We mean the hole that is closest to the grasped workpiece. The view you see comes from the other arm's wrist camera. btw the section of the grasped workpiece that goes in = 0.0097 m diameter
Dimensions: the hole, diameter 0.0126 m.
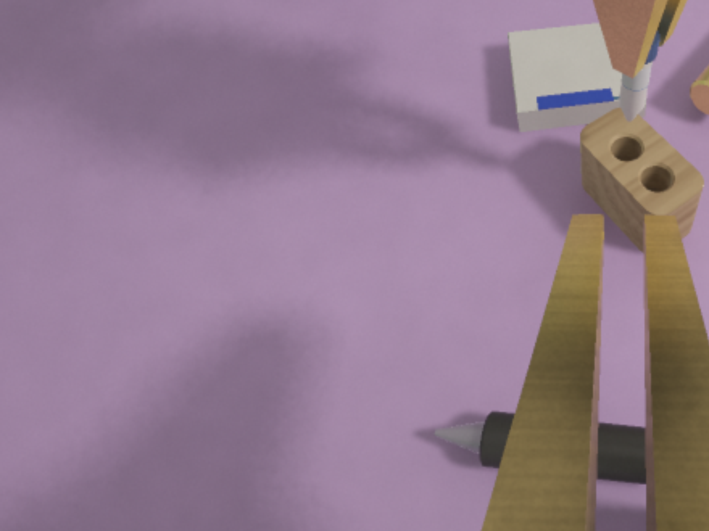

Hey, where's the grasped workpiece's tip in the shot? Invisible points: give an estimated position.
(629, 119)

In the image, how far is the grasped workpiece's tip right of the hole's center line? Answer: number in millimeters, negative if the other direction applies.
0.5

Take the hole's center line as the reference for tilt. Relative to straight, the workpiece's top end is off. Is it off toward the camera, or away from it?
away

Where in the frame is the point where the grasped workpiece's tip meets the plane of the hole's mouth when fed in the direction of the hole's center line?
(627, 147)

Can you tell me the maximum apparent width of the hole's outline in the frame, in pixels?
31 px

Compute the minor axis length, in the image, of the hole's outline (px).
24 px

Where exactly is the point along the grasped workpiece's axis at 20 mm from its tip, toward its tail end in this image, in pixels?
(635, 80)

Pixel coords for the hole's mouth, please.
(626, 147)

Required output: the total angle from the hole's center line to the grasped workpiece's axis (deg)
5 degrees
